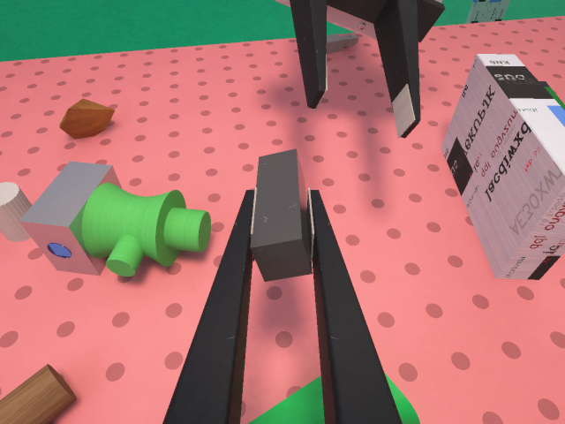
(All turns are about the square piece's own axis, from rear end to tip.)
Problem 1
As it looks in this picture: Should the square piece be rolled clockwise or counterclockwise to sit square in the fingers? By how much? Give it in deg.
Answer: clockwise, 14°
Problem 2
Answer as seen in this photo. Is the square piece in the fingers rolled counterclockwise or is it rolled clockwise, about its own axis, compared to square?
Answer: counterclockwise
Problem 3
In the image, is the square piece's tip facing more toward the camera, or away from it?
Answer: away
